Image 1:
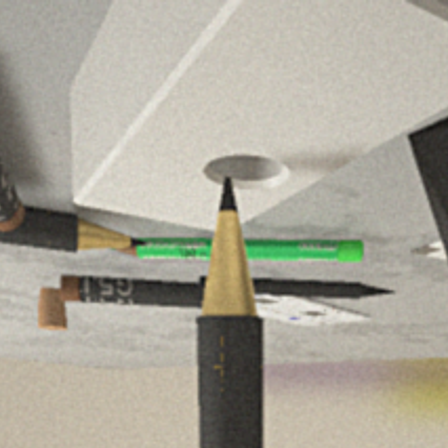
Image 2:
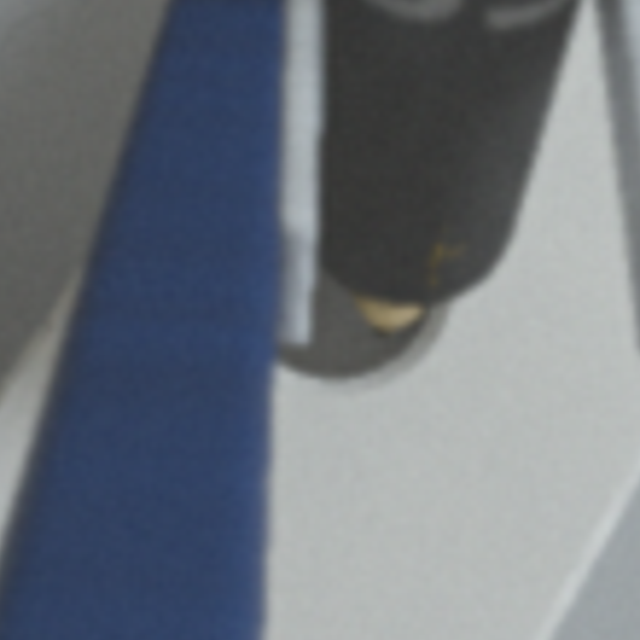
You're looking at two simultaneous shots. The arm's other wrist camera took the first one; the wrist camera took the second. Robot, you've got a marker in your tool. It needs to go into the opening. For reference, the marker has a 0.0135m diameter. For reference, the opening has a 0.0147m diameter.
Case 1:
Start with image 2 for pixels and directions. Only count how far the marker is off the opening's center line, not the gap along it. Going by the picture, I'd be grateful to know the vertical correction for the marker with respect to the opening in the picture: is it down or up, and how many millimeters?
Up, 5 mm
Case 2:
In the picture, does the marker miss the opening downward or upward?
It misses downward in the picture.
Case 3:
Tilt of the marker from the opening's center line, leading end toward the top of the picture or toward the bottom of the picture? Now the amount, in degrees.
down, 3 degrees
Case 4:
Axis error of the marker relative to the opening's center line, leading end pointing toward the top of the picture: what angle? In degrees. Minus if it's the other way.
-3
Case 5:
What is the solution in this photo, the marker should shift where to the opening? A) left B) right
A
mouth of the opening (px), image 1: (246, 173)
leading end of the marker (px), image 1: (227, 177)
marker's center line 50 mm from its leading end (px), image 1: (231, 438)
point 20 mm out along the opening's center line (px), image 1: (245, 278)
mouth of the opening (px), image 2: (333, 268)
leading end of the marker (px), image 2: (383, 326)
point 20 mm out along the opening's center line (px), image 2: (352, 185)
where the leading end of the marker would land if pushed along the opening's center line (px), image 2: (380, 335)
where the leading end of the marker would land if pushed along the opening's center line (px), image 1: (227, 163)
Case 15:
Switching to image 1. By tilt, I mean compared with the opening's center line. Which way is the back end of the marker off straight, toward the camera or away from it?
Away from the camera, by 3°.
